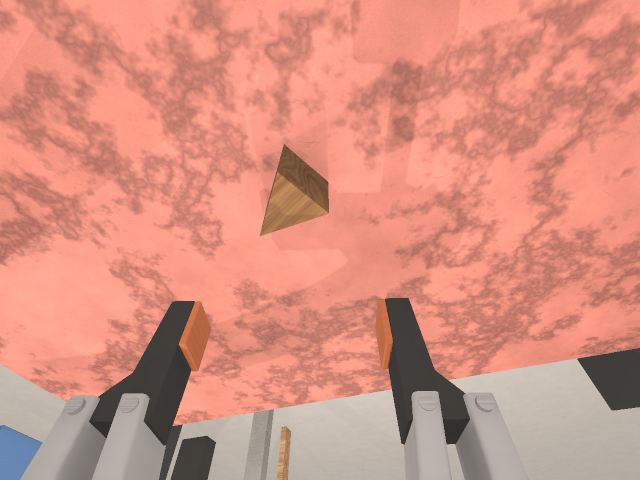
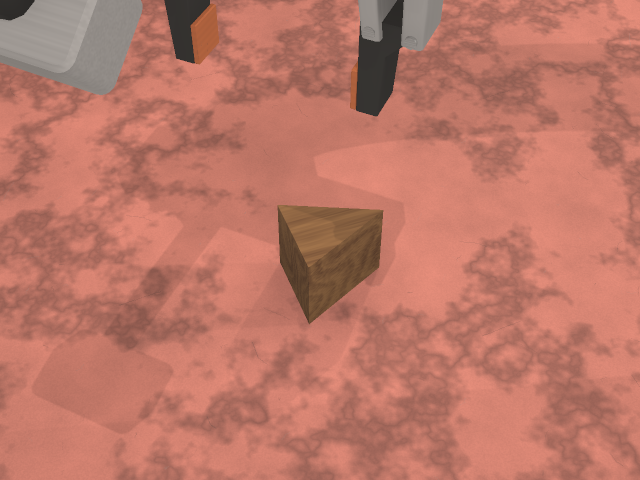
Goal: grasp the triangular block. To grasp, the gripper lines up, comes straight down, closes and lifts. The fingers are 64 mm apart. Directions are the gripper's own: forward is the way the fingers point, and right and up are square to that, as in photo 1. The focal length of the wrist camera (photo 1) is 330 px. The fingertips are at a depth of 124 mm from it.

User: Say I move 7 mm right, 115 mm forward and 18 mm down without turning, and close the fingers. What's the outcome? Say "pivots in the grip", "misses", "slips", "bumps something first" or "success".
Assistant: bumps something first

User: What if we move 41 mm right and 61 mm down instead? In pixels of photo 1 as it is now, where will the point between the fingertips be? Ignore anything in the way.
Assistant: [385, 392]

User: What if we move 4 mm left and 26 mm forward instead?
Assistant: [287, 267]

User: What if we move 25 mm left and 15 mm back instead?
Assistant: [215, 349]

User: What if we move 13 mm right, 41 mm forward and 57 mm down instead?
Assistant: [327, 320]

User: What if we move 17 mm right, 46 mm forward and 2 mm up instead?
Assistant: [332, 234]

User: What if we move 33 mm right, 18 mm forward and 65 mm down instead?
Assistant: [363, 364]

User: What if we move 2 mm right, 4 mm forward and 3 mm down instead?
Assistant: [297, 310]

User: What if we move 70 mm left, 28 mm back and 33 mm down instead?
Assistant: [108, 432]
